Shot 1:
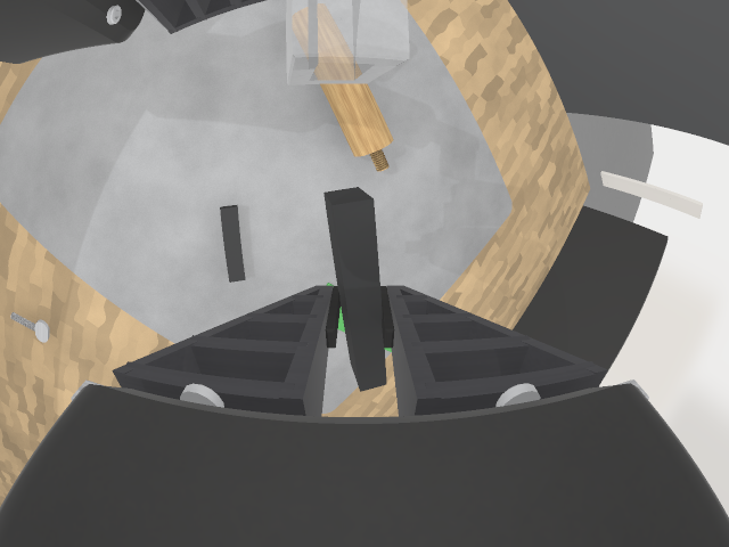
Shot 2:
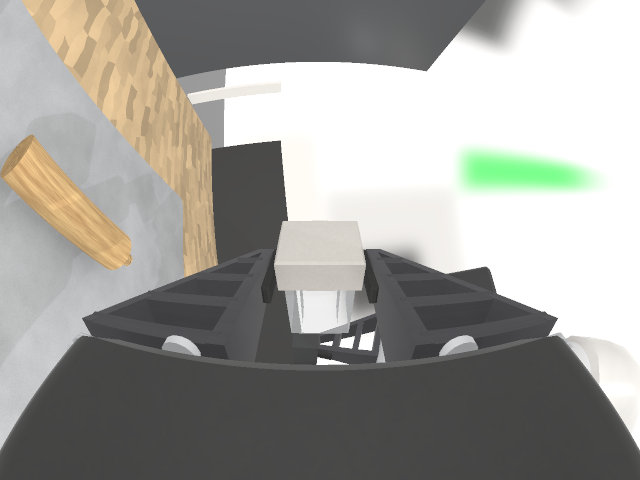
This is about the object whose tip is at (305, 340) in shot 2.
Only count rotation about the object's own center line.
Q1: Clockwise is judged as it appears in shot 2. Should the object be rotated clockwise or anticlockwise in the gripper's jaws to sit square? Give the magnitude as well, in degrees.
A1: 15° clockwise
